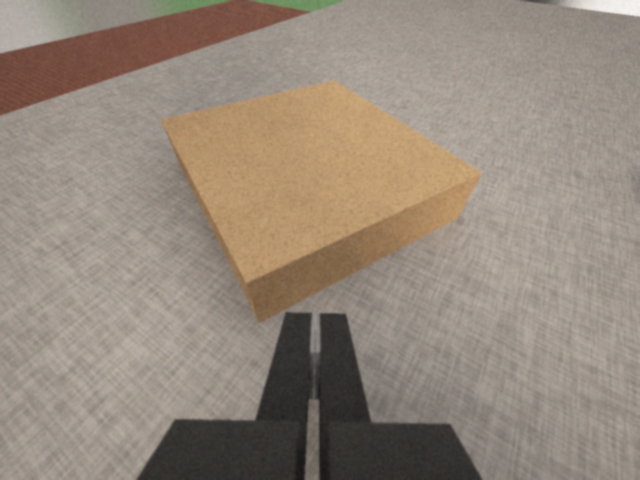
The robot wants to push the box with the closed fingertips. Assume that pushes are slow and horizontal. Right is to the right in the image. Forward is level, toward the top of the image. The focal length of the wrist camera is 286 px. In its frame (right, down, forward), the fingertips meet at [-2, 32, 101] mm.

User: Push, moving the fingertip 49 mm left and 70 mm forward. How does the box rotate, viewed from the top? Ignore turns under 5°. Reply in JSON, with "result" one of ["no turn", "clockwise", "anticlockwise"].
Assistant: {"result": "clockwise"}

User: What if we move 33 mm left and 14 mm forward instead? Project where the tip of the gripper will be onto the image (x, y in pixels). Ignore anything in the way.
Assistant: [229, 295]

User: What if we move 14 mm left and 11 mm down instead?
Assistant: [277, 342]
